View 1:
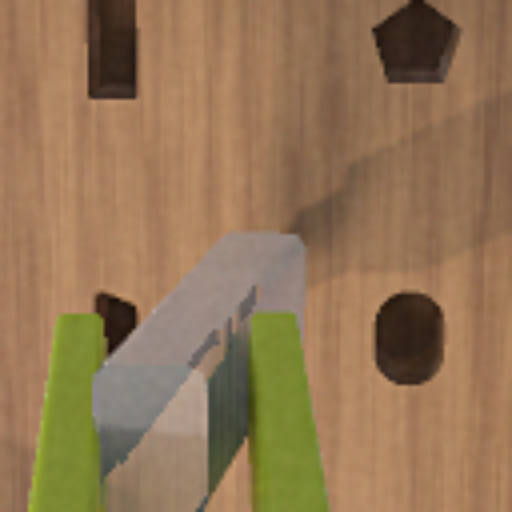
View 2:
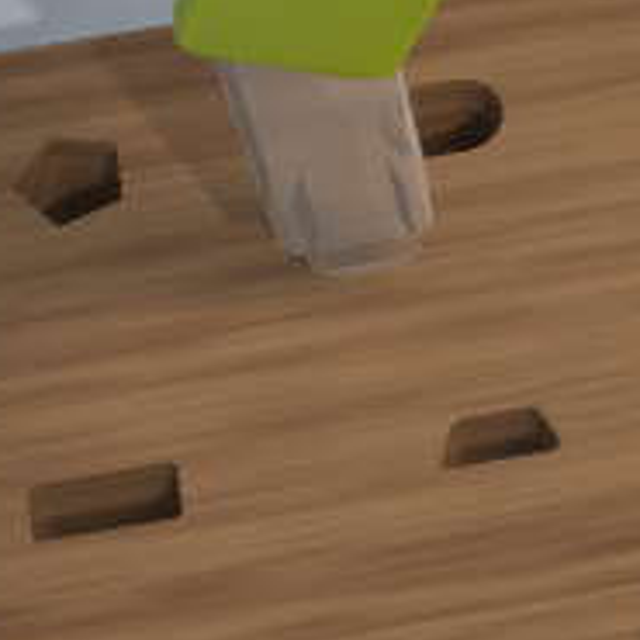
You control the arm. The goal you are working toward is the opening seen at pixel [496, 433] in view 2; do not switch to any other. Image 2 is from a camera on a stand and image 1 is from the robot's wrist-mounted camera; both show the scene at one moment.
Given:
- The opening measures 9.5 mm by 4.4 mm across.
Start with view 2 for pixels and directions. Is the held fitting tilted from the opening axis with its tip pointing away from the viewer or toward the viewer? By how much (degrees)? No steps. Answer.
Away, 7°
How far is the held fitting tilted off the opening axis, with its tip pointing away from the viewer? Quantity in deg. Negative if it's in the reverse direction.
7
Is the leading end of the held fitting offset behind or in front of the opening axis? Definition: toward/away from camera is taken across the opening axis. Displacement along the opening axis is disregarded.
Behind
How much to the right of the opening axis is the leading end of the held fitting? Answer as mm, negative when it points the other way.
-7.1
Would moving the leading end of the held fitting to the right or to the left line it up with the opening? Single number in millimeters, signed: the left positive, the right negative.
-7.1
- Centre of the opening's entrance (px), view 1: (116, 335)
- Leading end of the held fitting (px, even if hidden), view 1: (278, 269)
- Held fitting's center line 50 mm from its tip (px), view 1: (191, 385)
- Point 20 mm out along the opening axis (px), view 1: (96, 384)
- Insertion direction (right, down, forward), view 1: [0.04, -0.27, 0.96]
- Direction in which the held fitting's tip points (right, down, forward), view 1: [0.16, -0.25, 0.95]
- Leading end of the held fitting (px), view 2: (369, 260)
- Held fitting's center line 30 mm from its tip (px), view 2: (316, 84)
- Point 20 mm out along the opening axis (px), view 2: (472, 303)
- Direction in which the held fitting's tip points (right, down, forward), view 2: [-0.01, 0.35, 0.94]
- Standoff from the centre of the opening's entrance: 1.5 mm
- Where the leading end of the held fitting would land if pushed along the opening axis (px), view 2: (372, 270)
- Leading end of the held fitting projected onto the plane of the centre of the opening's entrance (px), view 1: (278, 266)
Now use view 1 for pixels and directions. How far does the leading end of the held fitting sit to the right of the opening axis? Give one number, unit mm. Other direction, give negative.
17.4
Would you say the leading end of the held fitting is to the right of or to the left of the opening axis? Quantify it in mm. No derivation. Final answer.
Right, 17.4 mm
